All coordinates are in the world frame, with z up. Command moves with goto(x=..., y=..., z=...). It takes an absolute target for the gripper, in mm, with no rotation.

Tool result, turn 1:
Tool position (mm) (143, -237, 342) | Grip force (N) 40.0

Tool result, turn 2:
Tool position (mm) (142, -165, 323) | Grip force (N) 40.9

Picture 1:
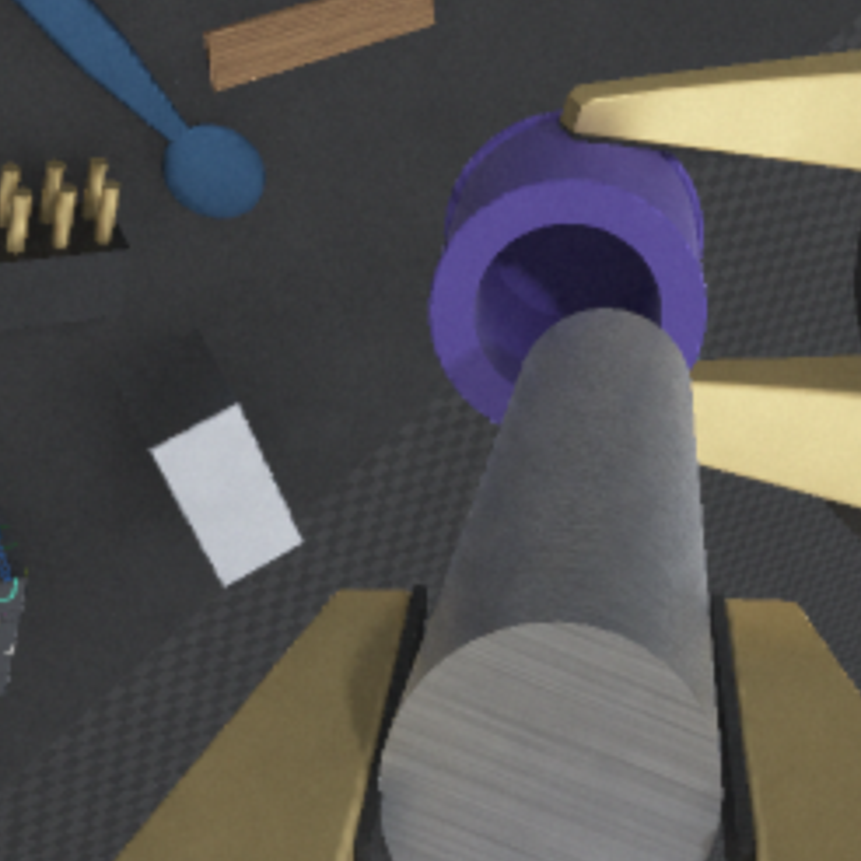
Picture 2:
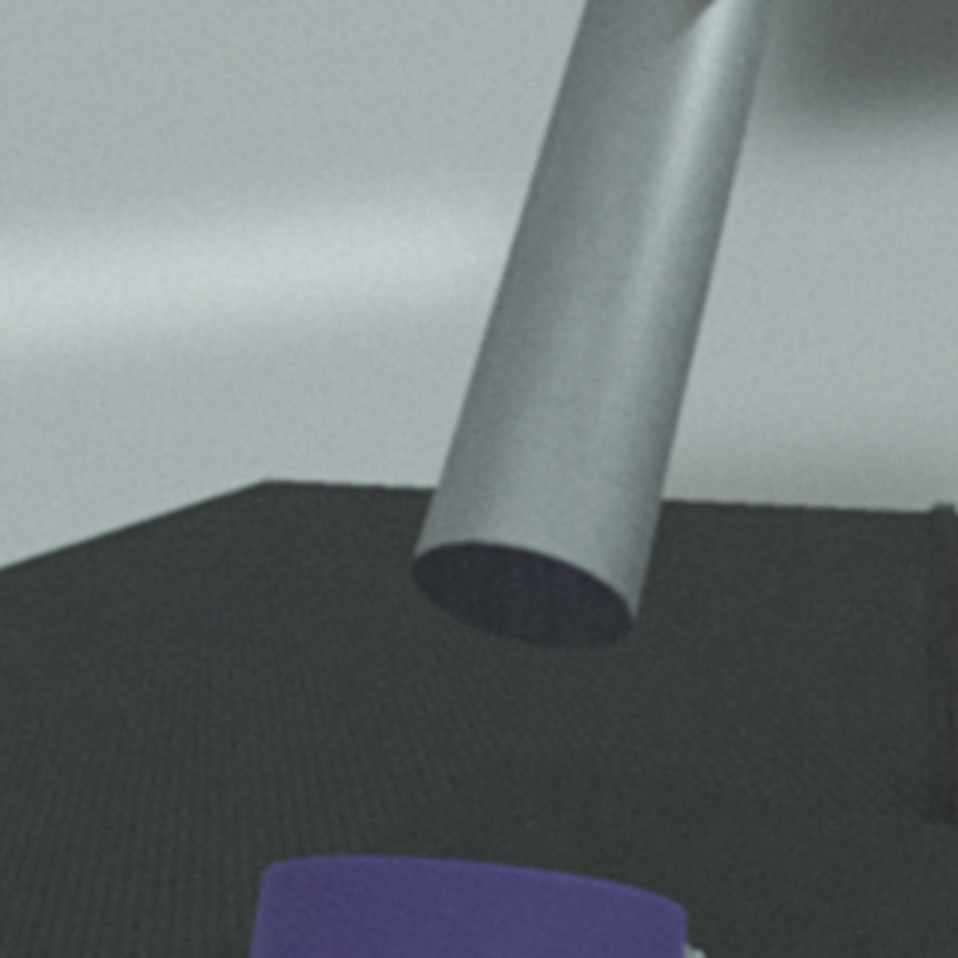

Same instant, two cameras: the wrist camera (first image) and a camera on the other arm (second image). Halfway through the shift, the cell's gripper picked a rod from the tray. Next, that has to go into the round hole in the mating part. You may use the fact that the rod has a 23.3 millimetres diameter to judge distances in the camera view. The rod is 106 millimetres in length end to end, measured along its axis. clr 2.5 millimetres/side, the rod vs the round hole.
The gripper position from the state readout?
(142, -165, 323)
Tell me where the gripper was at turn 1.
(143, -237, 342)
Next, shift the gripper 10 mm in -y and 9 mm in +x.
goto(x=151, y=-175, z=323)
